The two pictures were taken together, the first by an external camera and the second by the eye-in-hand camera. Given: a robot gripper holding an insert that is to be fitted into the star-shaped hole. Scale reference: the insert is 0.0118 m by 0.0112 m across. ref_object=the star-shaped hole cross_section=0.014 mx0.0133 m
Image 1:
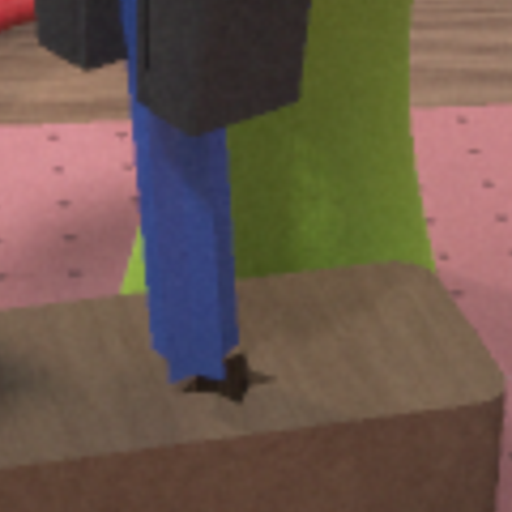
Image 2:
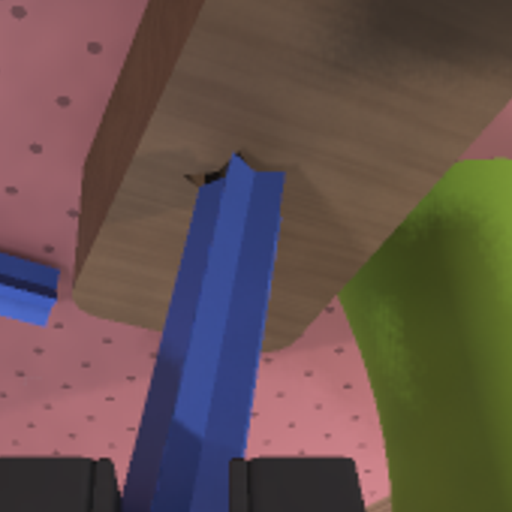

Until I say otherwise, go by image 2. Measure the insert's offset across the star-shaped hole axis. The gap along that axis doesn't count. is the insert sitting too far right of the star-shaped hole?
yes
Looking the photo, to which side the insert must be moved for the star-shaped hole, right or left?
Left
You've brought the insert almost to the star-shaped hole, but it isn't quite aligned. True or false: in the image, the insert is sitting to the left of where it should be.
False
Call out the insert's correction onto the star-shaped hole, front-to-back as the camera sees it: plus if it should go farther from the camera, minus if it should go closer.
+3.9 mm
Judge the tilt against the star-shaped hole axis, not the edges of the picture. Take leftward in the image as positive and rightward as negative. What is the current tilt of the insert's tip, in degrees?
-8°
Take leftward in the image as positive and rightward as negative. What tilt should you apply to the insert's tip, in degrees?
8°
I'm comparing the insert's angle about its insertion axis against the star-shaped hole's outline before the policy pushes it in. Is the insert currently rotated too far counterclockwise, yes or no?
Yes.
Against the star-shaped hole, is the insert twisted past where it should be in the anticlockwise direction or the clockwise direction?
anticlockwise
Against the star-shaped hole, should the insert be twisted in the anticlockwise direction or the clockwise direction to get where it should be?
clockwise
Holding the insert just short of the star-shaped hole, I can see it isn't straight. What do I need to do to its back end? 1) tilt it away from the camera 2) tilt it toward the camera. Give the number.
1
